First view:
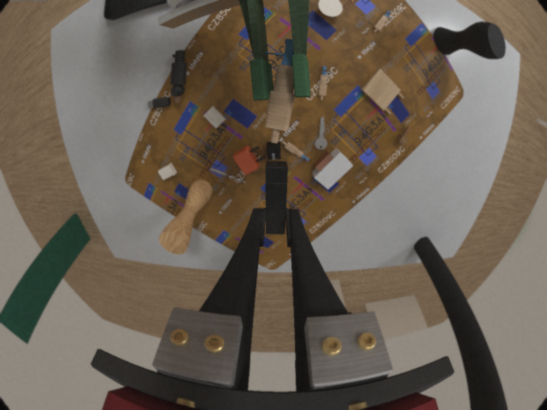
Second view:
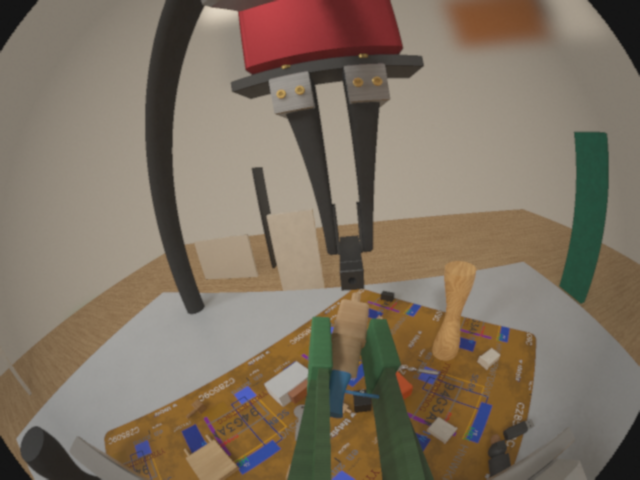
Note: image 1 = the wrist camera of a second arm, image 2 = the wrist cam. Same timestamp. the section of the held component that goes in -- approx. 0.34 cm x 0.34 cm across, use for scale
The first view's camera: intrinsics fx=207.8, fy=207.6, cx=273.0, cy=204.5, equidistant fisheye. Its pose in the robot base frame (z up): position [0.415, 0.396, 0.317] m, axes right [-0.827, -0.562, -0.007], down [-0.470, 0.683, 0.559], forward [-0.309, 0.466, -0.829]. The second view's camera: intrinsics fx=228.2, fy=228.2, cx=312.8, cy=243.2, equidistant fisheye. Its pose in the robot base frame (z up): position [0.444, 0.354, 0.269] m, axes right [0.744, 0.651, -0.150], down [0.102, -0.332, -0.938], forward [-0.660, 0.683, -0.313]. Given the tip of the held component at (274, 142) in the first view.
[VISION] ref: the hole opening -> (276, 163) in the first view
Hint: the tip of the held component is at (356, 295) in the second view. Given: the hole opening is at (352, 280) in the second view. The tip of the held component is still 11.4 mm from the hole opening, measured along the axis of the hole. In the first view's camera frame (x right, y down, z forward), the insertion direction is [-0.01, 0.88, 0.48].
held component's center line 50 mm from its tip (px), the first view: (291, 43)
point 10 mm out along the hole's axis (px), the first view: (277, 144)
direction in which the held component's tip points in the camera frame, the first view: [-0.16, 0.86, 0.48]
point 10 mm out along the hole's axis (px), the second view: (353, 294)
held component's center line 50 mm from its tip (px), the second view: (332, 408)
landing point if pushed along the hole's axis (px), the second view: (355, 280)
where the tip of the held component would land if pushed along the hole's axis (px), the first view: (273, 164)
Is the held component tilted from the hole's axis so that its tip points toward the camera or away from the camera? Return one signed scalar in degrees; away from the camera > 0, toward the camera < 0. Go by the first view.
0
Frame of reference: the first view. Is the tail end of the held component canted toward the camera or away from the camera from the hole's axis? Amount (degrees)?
0 degrees
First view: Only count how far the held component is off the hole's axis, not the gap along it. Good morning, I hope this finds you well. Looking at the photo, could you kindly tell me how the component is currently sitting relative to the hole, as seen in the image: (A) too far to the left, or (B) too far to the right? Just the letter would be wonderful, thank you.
A
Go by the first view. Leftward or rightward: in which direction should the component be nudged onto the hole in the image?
Rightward
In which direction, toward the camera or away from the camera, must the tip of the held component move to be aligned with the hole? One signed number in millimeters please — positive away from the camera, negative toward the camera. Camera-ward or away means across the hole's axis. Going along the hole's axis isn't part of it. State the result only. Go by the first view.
0.2
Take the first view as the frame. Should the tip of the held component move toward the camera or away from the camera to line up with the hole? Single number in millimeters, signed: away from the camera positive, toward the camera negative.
0.2
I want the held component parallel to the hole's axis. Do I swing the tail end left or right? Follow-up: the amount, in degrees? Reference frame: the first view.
left, 9 degrees
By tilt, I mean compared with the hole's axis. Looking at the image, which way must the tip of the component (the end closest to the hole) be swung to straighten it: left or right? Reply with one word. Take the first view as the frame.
right
